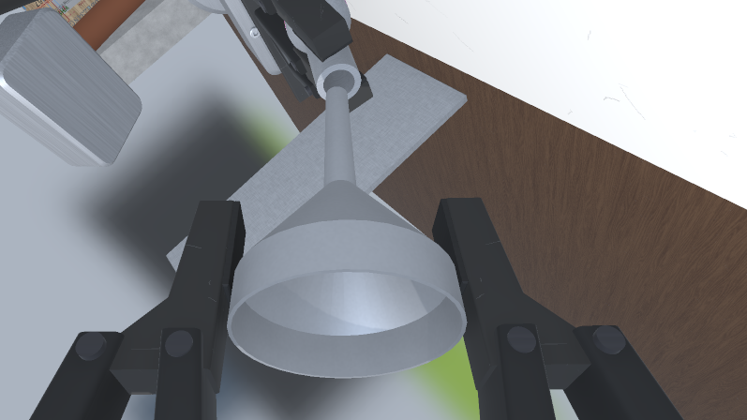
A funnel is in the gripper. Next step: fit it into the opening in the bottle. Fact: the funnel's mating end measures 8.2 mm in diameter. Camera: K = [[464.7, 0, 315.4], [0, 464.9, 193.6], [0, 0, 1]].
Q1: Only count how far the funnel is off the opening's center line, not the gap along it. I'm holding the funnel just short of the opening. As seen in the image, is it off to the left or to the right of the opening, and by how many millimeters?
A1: To the left, 1.8 mm
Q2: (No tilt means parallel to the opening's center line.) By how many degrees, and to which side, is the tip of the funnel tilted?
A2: 9° to the right
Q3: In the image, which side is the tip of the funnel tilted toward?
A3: Right
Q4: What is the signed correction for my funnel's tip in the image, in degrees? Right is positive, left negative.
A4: -9°
